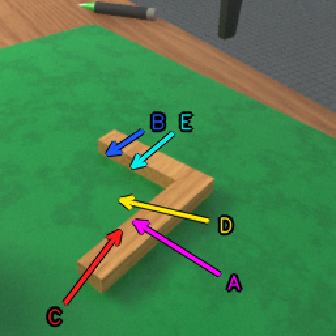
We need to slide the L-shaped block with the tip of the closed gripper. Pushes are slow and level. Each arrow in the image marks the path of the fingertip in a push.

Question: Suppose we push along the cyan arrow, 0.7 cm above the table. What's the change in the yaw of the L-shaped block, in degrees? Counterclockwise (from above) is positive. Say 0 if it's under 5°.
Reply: 12
